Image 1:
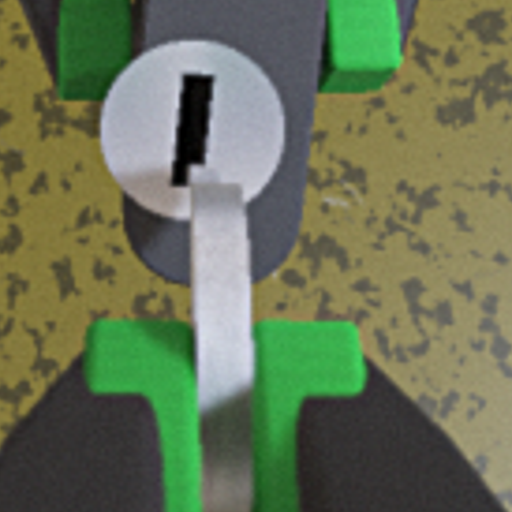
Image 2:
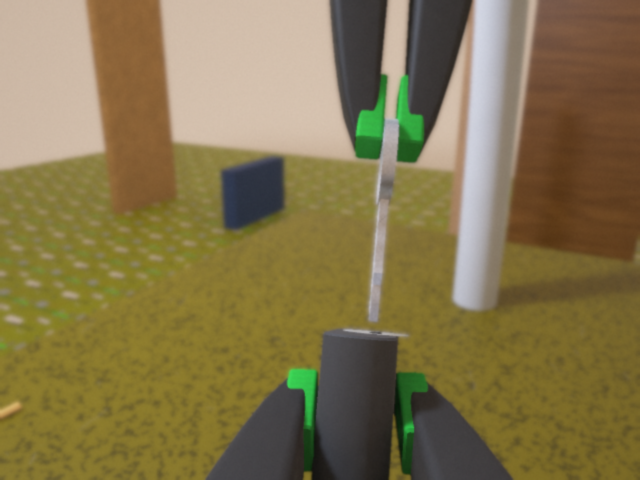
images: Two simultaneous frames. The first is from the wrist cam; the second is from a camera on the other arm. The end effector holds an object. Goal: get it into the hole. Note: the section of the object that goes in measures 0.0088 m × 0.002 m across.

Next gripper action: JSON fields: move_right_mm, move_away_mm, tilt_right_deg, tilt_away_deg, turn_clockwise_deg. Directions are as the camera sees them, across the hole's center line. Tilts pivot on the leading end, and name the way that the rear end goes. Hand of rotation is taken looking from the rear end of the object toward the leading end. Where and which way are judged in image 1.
{"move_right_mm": -0.2, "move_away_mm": -3.6, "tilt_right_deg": 1, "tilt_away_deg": 2, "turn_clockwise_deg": 6}
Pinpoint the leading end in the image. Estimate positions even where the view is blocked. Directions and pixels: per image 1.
(201,182)
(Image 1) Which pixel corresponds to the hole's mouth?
(192,130)
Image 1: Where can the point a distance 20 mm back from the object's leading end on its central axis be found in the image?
(209,263)
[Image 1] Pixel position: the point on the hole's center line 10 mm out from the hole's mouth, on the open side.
(197,168)
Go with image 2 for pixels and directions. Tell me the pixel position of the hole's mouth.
(375,332)
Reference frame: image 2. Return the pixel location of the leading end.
(373,321)
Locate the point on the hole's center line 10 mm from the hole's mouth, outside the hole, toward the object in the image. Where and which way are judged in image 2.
(379,287)
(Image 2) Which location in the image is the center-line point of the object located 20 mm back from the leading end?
(380,235)
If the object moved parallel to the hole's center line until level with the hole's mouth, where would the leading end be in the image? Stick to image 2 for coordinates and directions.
(372,331)
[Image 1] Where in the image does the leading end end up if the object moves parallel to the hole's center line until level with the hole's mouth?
(200,173)
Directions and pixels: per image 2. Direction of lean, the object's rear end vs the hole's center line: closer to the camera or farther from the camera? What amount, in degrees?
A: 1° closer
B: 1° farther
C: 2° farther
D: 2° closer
D
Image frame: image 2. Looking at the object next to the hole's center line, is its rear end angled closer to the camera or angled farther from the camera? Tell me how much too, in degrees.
2° closer
